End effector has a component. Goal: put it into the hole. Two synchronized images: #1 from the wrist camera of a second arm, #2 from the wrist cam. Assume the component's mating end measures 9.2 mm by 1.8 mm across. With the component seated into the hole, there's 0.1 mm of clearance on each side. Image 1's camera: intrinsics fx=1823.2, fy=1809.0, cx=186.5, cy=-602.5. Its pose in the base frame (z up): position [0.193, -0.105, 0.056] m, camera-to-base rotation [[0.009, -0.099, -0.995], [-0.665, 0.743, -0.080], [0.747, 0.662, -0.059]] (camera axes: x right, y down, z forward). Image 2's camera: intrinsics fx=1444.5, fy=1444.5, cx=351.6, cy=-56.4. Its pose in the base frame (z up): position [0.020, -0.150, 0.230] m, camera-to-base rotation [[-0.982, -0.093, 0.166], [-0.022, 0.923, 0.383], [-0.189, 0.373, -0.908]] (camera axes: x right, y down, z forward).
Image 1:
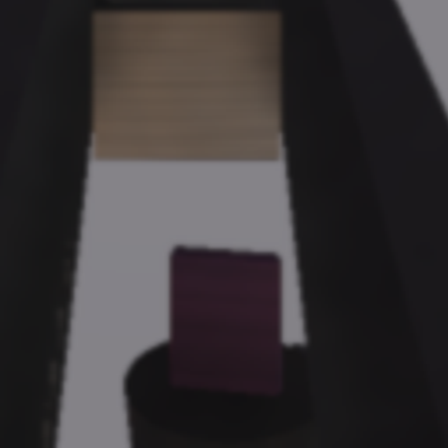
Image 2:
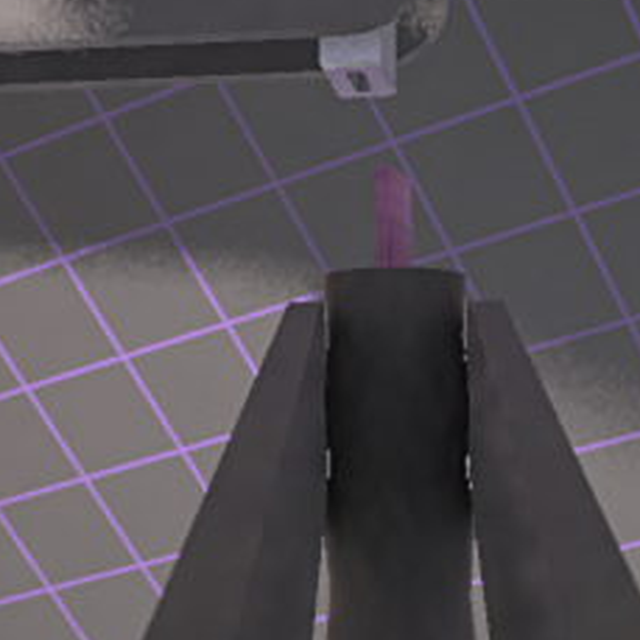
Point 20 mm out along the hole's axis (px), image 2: (361, 261)
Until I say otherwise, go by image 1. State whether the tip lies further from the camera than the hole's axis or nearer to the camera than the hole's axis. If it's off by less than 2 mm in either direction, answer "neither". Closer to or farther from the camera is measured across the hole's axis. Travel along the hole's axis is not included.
Further
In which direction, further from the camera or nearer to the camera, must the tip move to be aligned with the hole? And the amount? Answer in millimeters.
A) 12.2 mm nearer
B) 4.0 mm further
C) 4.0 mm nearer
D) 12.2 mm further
C
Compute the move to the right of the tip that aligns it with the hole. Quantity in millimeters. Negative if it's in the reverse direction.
-3.1
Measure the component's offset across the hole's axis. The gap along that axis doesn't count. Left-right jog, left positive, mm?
3.1 mm
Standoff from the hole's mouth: 11.1 mm
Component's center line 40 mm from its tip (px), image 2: (400, 577)
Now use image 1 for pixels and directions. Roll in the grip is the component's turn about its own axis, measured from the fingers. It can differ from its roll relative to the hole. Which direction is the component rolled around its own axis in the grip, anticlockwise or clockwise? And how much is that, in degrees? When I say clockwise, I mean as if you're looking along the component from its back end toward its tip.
Anticlockwise, 15°
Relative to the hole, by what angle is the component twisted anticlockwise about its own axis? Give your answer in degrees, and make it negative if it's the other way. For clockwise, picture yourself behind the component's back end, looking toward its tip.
9
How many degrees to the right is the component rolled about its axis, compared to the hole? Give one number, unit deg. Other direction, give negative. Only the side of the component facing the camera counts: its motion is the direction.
-9
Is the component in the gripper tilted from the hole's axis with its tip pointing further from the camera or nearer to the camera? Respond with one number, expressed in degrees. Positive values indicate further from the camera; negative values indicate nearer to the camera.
0
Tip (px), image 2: (393, 174)
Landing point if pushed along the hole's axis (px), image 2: (391, 73)
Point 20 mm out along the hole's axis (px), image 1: (186, 388)
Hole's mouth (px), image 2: (359, 82)
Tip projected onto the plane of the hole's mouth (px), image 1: (225, 120)
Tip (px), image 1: (225, 254)
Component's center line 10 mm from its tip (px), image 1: (225, 373)
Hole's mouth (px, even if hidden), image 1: (186, 143)
